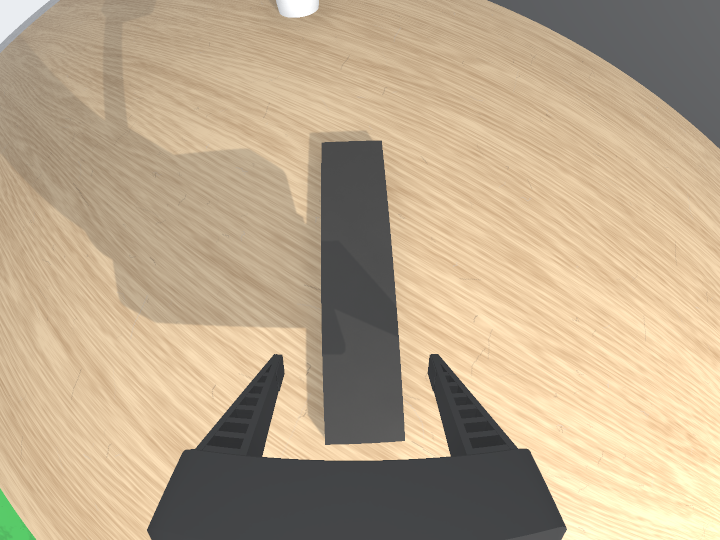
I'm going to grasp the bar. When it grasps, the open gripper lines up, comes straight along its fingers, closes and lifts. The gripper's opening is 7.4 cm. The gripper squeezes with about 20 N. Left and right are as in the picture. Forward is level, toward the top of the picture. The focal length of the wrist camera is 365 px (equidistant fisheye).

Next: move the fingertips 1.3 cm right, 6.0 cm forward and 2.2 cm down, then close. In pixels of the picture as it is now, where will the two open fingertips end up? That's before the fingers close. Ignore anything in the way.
(316, 269) and (436, 269)

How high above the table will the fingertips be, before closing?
1.5 cm

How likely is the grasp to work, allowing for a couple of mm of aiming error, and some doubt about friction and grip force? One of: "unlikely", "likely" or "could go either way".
could go either way

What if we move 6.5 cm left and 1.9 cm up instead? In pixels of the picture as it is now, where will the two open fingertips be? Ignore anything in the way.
(155, 351) and (295, 359)

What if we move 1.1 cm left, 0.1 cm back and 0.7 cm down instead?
(265, 365) and (405, 367)

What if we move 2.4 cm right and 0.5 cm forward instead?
(330, 355) and (472, 352)

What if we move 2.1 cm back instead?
(282, 404) and (429, 404)

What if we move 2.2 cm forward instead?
(286, 322) and (427, 322)

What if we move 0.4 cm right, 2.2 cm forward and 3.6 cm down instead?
(302, 334) and (421, 333)

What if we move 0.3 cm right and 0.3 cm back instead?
(289, 369) and (434, 368)

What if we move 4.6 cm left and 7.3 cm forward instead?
(216, 234) and (340, 233)
